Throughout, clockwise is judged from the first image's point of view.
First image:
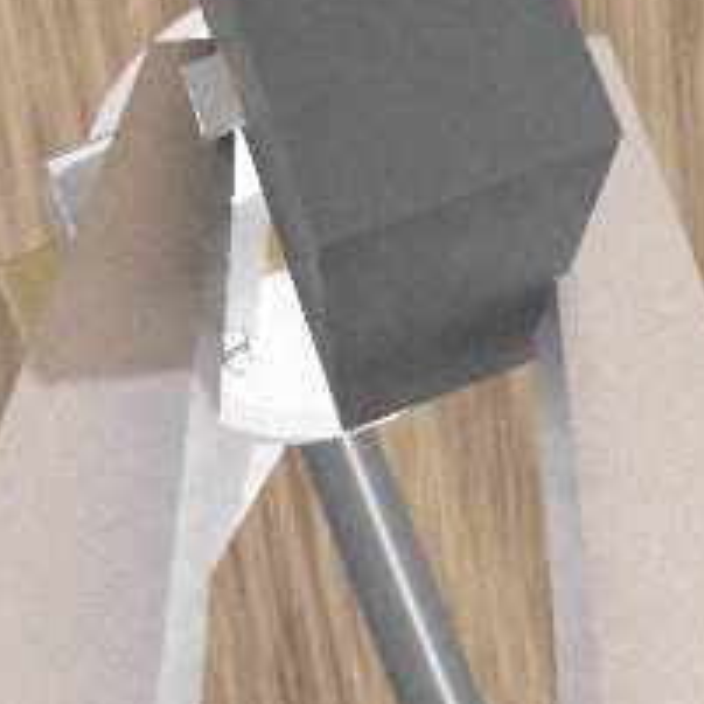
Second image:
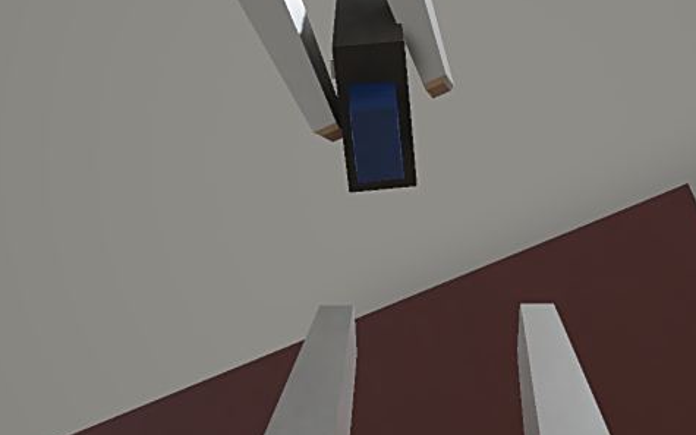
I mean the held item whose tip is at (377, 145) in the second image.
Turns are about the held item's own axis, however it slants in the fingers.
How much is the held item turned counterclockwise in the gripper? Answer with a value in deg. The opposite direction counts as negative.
20

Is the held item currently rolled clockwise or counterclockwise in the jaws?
Counterclockwise
